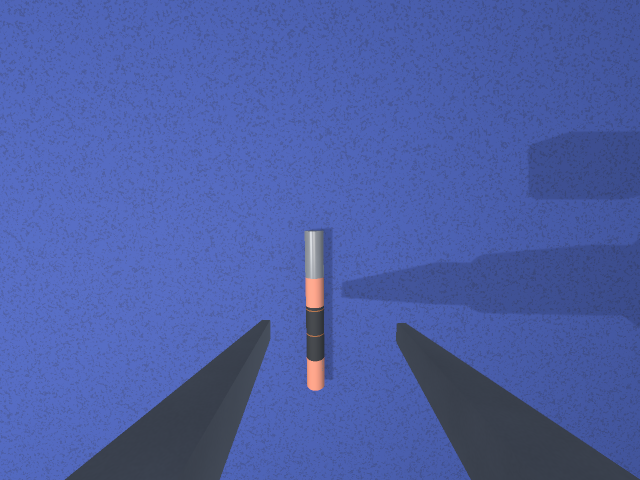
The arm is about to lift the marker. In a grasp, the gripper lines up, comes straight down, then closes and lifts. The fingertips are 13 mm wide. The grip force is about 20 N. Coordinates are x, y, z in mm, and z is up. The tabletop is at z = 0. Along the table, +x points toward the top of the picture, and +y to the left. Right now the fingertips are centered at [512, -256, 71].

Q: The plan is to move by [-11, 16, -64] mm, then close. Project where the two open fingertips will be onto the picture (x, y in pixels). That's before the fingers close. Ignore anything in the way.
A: [267, 307] and [354, 309]

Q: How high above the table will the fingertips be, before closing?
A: 7 mm

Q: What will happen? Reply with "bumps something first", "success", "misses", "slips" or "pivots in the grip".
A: success

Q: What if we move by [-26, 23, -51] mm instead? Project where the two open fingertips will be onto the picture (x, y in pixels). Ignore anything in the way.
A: [256, 330] and [347, 332]

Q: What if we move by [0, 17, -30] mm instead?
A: [255, 310] and [359, 312]

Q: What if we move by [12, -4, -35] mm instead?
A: [285, 292] and [387, 294]

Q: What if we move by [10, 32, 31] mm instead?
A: [189, 338] and [351, 342]

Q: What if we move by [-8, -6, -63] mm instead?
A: [291, 304] and [379, 306]

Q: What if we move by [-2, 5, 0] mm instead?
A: [261, 331] and [387, 334]

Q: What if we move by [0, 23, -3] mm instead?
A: [235, 327] and [358, 329]

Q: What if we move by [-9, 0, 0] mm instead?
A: [270, 343] and [395, 345]
